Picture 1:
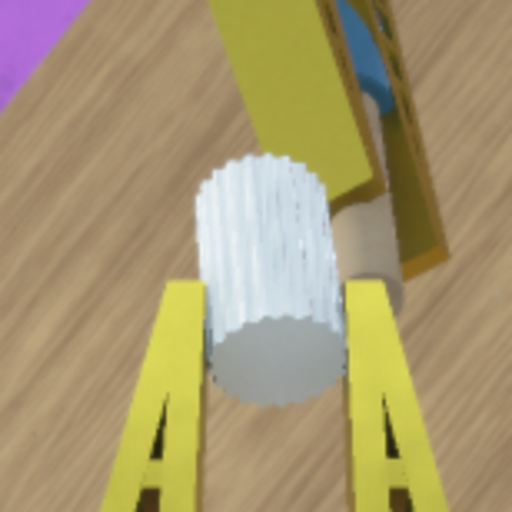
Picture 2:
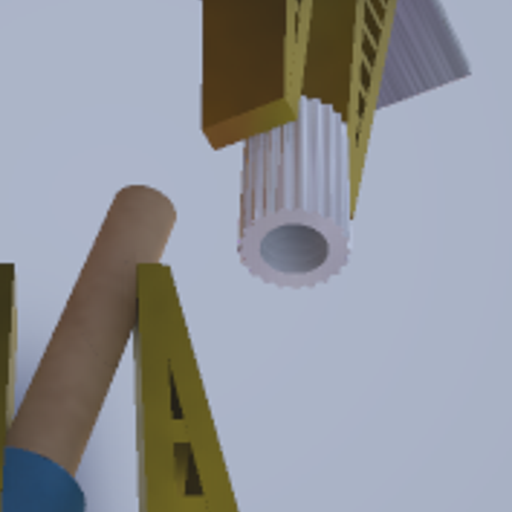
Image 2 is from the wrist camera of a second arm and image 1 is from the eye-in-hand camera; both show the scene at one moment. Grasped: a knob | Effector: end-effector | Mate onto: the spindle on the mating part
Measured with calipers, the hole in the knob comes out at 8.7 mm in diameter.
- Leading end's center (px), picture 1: (261, 202)
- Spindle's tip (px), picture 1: (369, 301)
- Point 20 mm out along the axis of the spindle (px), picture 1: (381, 415)
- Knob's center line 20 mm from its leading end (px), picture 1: (276, 339)
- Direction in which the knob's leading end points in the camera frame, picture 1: [-0.11, -0.70, 0.71]
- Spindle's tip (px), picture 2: (144, 209)
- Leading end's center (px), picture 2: (294, 249)
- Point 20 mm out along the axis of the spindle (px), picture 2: (185, 113)
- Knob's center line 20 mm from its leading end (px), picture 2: (295, 149)
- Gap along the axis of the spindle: 1.5 mm
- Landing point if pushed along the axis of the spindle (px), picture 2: (291, 257)
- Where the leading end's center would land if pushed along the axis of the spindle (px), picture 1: (261, 194)
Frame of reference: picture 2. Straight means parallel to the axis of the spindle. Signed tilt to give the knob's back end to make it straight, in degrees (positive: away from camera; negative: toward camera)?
-4°
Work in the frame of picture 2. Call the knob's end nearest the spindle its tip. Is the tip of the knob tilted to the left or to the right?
The tip is tilted to the right.
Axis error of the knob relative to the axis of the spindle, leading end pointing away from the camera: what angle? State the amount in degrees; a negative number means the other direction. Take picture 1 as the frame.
-11
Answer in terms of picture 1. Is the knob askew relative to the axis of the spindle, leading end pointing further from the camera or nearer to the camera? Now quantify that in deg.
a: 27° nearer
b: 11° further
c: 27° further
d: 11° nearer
d
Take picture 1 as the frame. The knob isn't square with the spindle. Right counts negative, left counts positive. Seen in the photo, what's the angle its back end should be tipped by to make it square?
3°
